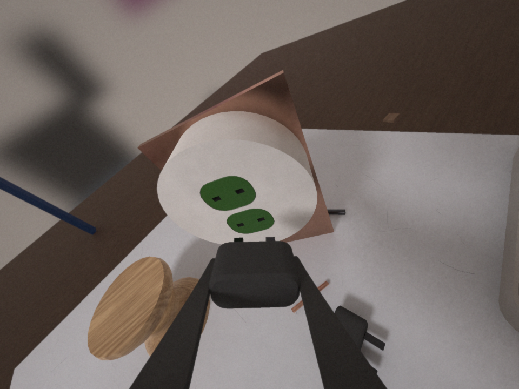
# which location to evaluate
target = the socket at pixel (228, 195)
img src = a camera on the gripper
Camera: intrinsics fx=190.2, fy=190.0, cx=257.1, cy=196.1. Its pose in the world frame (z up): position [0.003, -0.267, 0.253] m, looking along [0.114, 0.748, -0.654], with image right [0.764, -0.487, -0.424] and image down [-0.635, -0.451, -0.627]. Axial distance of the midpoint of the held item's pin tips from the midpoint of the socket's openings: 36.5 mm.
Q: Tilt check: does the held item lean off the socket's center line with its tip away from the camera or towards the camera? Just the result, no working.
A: Away
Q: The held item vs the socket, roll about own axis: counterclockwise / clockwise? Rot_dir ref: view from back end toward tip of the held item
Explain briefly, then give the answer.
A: Across its tip, its midline runs from (234, 239) to (274, 238)
Matched to the socket, that would run from (236, 245) to (272, 231)
So it's rolled about 24° clockwise
So: Clockwise
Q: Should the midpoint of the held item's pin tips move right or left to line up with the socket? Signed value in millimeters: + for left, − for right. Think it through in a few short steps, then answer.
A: Tip at (254, 239), socket at (228, 195)
Gap along the axis ≈ 36.5 mm
Pushed straight in, it lands at (255, 200)
Its miss has a component of 28.0 px right
Scale that way ≈ 1.21 px/mm
Offset = 28.0 / 1.21 = 23.1 mm
So: 23.1
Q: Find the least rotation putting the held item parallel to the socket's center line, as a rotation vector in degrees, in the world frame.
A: [15, -10, -10]
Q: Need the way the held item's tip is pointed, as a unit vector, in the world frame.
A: [0.37, 0.88, -0.30]
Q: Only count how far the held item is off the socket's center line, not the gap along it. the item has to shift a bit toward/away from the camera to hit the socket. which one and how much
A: toward, 3.6 mm
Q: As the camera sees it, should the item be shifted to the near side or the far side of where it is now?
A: the near side
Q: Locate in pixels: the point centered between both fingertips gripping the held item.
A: (254, 259)
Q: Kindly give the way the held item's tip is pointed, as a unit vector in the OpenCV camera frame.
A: [-0.02, -0.44, 0.90]
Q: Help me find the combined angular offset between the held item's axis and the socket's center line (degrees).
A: 20 deg
